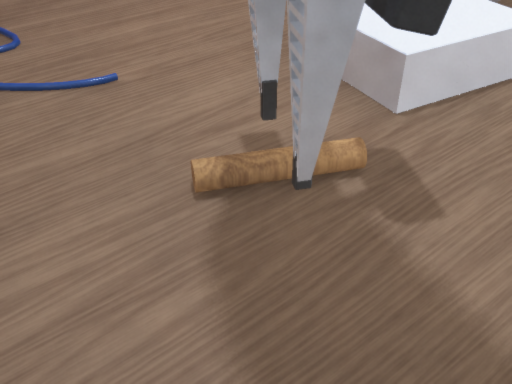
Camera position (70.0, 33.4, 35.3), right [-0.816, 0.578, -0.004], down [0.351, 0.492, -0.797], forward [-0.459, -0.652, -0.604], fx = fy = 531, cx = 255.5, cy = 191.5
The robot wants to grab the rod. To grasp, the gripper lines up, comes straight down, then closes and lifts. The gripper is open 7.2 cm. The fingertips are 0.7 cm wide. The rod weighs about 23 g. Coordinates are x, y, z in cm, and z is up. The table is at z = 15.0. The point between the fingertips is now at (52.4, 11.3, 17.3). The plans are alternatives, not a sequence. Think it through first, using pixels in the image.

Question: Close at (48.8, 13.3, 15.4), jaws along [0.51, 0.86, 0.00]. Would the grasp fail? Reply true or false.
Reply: Open fingertips: (333, 140) and (357, 203)
Their height above the table: 0.4 cm
Way in: clear.
The fingers overlap it by 1.7 cm from their tips.
Width at the pads: 2.0 cm
Once gripped, the pads press on it about 5° from head-on.
Weight: about 23 g
Center of mass: (279, 164), 4.4 cm horizontally from the middle of where it's gripped
The pads can hold that.
Answer: false

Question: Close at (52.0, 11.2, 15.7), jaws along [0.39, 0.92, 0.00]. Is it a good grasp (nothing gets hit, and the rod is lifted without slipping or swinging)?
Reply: Open fingertips: (273, 139) and (302, 201)
Their height above the table: 0.7 cm
Way in: clear.
The fingers overlap it by 1.4 cm from their tips.
Width at the pads: 2.0 cm
Once gripped, the pads press on it head-on.
Weight: about 23 g
Center of mass: (279, 164), 0.5 cm horizontally from the middle of where it's gripped
The pads can hold that.
Answer: Yes.
